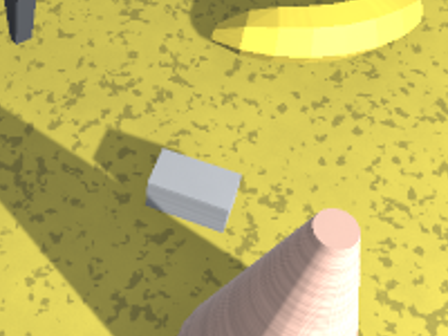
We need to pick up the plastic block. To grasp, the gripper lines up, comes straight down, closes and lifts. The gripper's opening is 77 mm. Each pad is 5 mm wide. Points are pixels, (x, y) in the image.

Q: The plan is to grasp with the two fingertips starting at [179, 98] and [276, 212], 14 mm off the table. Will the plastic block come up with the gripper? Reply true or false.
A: false
